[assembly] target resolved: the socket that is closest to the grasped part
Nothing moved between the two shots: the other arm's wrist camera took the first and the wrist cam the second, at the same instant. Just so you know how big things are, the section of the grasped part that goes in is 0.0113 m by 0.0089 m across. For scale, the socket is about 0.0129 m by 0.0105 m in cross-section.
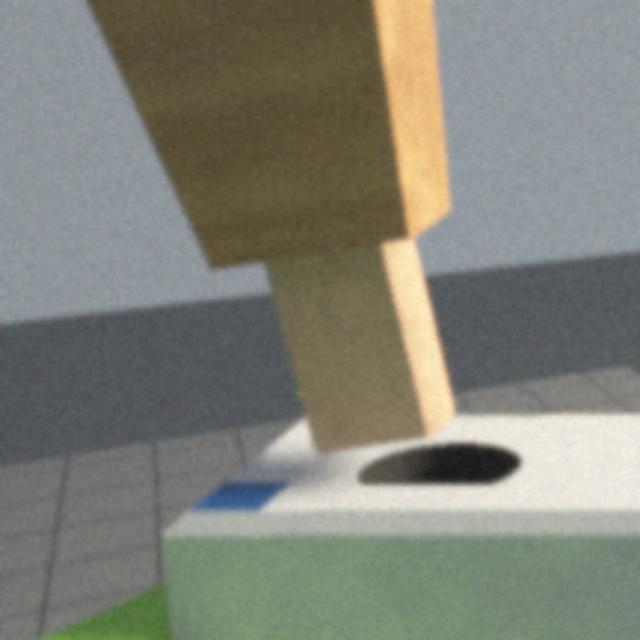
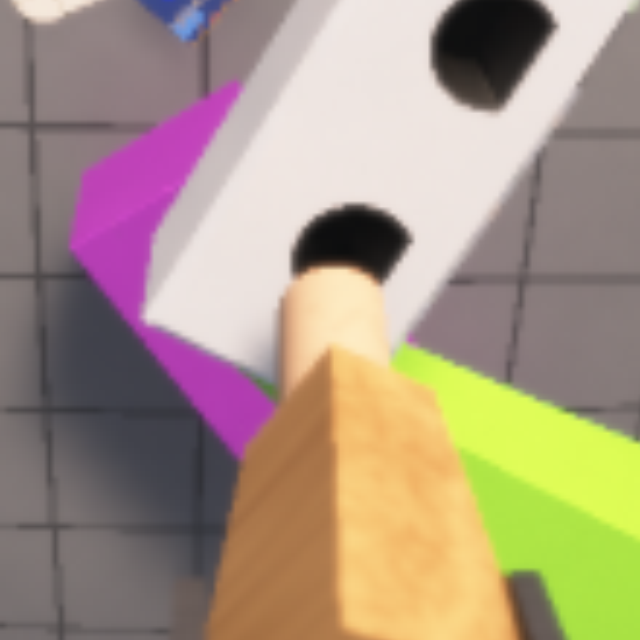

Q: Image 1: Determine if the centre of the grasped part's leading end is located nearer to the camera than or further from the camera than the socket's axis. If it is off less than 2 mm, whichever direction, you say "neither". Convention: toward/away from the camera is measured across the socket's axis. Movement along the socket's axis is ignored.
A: neither

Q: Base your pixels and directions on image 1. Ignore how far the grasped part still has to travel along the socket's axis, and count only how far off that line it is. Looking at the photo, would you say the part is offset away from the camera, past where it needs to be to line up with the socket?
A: Yes

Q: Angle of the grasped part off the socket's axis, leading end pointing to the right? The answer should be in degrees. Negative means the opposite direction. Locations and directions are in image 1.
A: 9

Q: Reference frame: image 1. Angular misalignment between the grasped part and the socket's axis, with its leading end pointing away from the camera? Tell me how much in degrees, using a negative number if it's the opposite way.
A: 1

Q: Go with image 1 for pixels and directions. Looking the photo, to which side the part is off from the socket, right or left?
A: Left
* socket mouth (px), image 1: (441, 467)
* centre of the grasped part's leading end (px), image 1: (385, 431)
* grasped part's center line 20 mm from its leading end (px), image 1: (325, 195)
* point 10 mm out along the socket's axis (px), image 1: (434, 350)
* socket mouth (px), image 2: (353, 261)
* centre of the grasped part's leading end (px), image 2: (332, 308)
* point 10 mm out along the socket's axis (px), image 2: (360, 308)
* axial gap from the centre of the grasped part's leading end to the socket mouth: 3.1 mm
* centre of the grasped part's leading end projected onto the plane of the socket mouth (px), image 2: (330, 294)
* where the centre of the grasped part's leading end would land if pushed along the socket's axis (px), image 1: (388, 467)
